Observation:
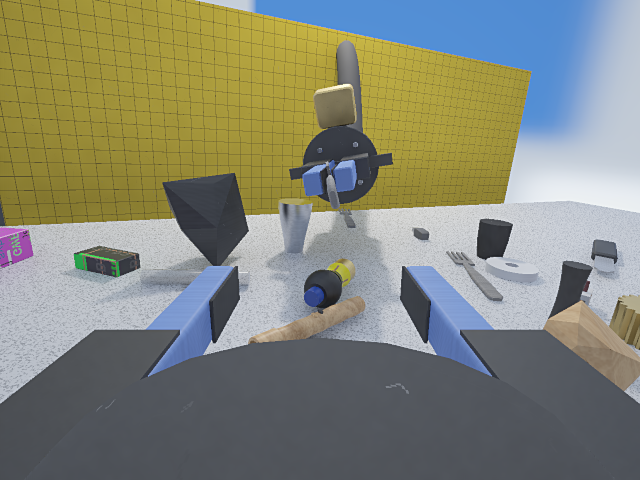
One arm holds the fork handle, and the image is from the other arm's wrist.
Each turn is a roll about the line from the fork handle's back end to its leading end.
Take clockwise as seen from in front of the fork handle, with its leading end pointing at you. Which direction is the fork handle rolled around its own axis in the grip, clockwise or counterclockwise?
counterclockwise
